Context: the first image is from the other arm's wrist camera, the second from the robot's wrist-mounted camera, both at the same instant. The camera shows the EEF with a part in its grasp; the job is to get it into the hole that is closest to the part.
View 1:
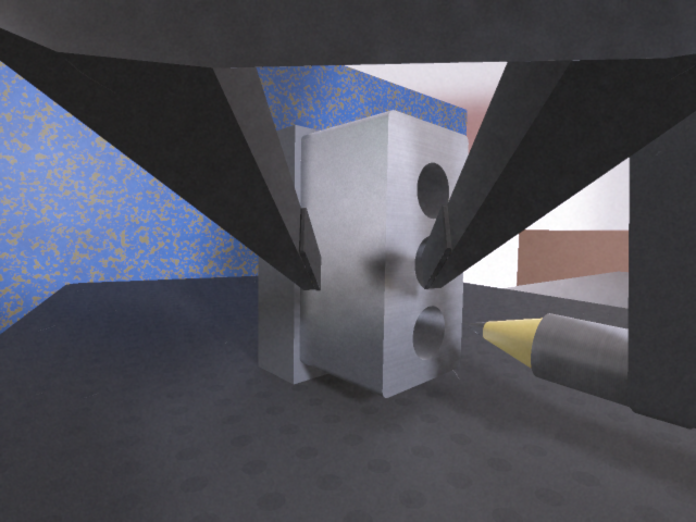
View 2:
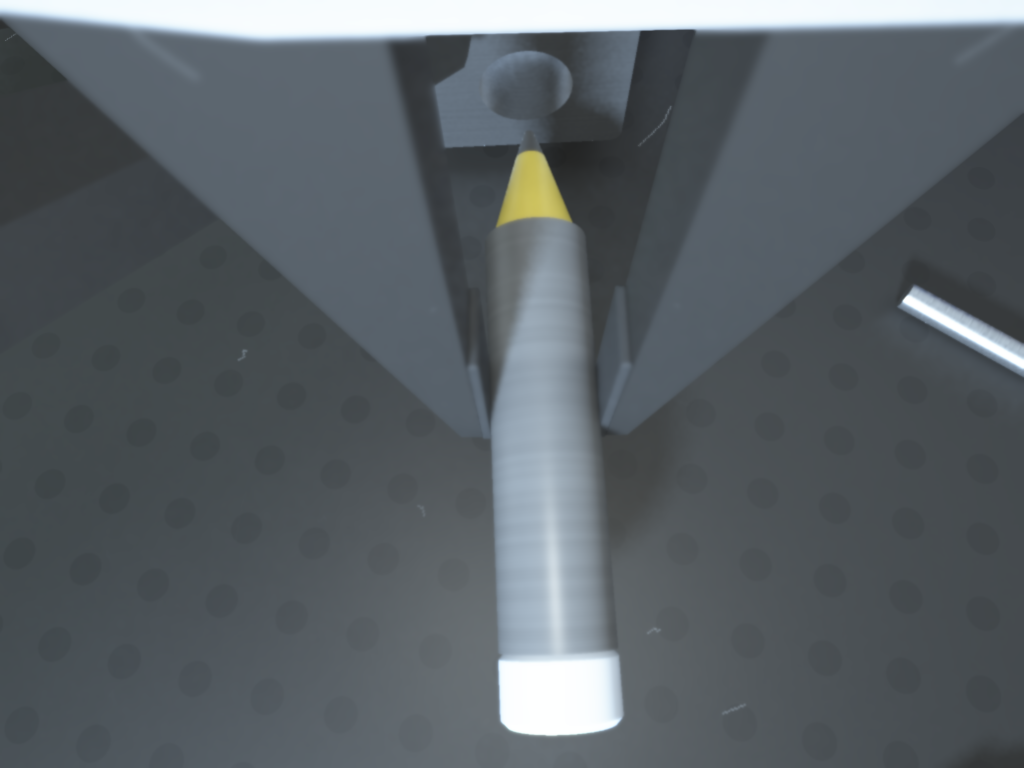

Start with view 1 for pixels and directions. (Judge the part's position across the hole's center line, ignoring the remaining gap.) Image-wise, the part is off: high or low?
High
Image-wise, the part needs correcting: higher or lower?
Lower
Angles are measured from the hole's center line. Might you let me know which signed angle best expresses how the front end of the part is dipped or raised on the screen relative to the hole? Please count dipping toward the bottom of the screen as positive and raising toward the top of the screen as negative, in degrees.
-3°
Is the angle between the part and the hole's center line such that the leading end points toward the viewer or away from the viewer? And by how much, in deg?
Toward, 1 degree
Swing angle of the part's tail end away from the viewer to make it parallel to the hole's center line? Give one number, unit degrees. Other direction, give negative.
-1
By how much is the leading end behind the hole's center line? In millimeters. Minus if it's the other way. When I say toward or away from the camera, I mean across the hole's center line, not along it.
-2
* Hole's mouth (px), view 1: [429, 332]
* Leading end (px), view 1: [470, 325]
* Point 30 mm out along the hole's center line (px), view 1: [509, 351]
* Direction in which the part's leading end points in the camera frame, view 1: [-0.69, -0.12, 0.71]
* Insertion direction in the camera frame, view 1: [-0.69, -0.06, 0.72]
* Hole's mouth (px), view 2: [525, 87]
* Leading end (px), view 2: [528, 133]
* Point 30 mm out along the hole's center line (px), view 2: [532, 208]
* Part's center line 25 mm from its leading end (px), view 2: [535, 247]
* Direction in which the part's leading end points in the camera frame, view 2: [-0.04, -0.96, 0.29]
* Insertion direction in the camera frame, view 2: [-0.04, -0.94, 0.34]
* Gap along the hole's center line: 16 mm
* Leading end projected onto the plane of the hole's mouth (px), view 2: [524, 67]
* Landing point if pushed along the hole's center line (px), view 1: [429, 317]
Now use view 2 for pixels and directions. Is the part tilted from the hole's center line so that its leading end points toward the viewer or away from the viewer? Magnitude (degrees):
Toward, 3 degrees
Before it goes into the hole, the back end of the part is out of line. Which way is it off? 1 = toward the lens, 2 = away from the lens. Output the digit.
2
